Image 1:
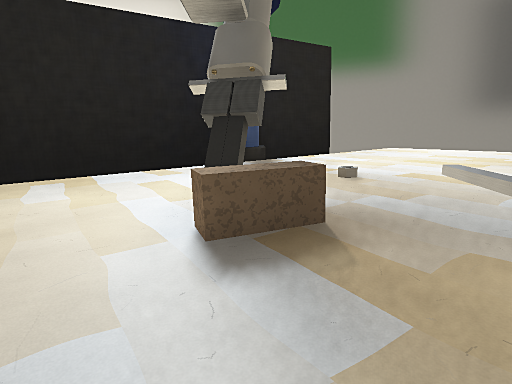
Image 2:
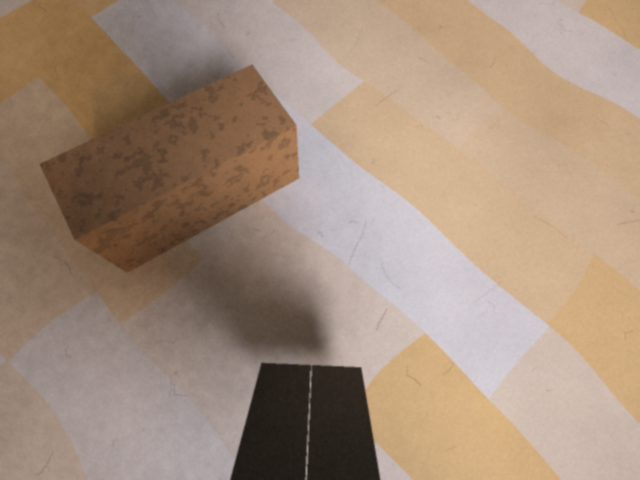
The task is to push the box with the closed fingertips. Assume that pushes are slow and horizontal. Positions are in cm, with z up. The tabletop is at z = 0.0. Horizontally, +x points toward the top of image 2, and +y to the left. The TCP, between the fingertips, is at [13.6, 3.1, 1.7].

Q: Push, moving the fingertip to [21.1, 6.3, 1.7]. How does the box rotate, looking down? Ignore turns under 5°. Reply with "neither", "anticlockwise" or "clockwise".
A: anticlockwise
